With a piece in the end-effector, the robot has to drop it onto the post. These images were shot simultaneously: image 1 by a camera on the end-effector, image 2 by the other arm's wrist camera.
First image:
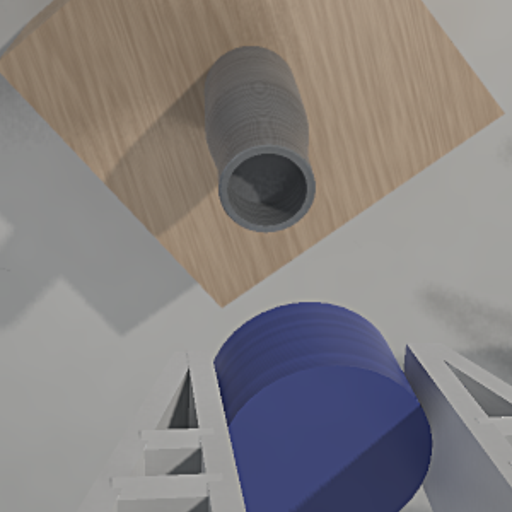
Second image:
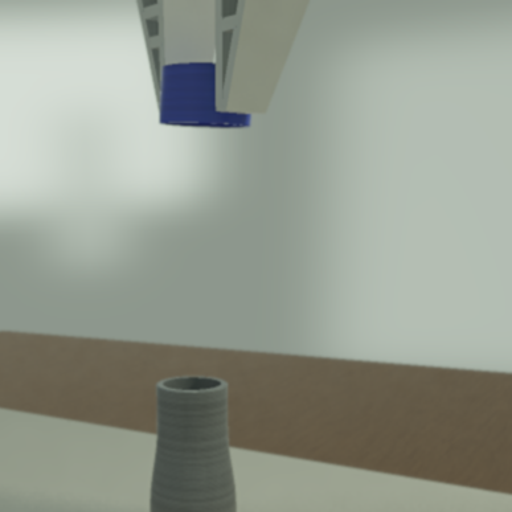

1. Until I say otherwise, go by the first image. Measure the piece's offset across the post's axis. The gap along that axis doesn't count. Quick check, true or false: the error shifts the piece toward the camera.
True

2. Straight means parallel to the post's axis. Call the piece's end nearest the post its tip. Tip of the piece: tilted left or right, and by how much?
Left by 5°

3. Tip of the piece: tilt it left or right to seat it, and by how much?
Right by 5°

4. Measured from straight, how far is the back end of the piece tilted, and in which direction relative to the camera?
2°, toward the camera

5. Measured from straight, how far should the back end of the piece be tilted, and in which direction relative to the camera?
2°, away from the camera
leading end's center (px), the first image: (301, 384)
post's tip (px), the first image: (267, 190)
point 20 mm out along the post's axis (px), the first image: (274, 231)
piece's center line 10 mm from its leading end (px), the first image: (316, 429)
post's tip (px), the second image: (191, 383)
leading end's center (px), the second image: (204, 125)
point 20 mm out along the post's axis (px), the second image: (191, 320)
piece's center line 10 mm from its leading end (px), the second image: (206, 88)
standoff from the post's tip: 76.8 mm
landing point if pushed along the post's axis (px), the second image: (205, 380)
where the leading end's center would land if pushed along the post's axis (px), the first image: (263, 167)
